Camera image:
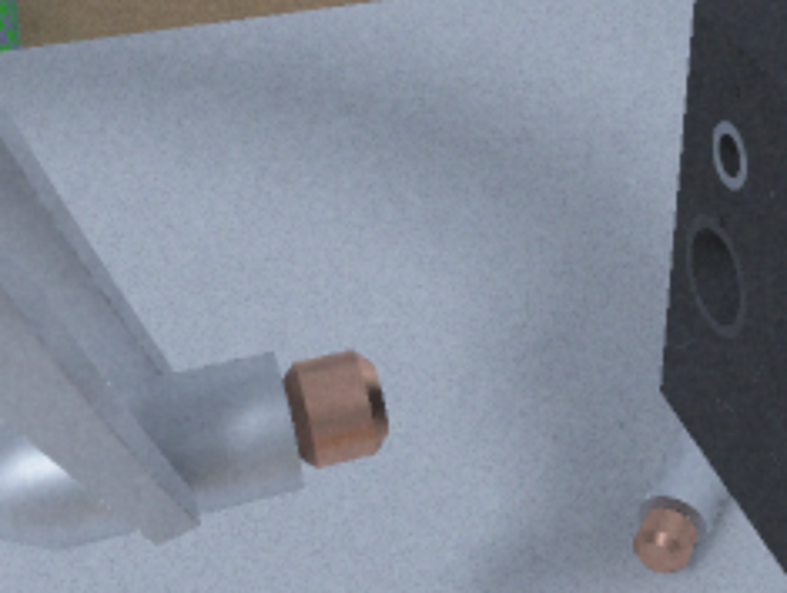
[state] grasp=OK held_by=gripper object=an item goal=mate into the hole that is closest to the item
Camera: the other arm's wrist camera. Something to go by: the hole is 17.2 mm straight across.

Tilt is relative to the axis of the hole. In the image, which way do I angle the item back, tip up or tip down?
Tip up
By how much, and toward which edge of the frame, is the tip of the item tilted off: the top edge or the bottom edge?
2° toward the bottom edge
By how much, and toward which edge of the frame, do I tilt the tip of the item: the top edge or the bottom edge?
2° toward the top edge
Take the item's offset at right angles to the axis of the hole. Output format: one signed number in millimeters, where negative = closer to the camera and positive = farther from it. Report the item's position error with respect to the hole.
5
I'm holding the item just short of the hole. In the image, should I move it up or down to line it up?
up
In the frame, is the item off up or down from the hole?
down
